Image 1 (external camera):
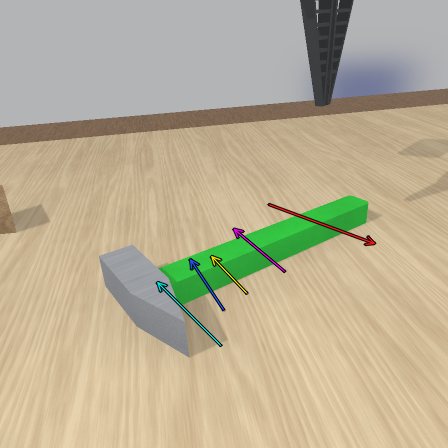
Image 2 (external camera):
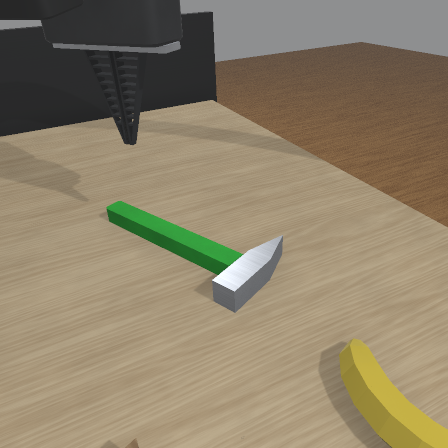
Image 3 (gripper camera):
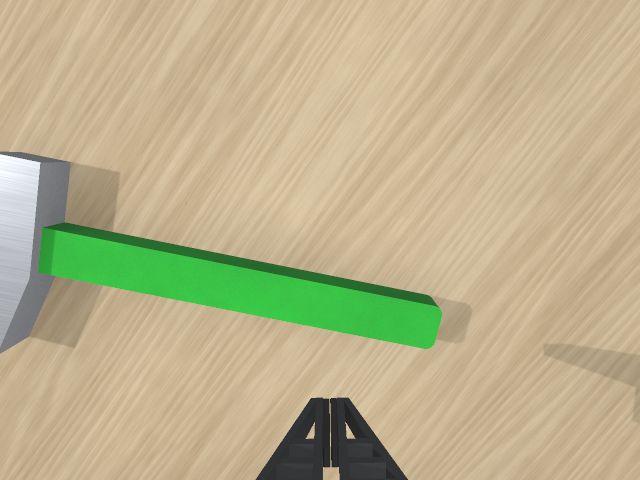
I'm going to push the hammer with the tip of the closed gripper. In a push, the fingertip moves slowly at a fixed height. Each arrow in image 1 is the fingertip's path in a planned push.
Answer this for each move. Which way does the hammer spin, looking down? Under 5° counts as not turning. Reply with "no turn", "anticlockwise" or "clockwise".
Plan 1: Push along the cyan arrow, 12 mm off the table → no turn
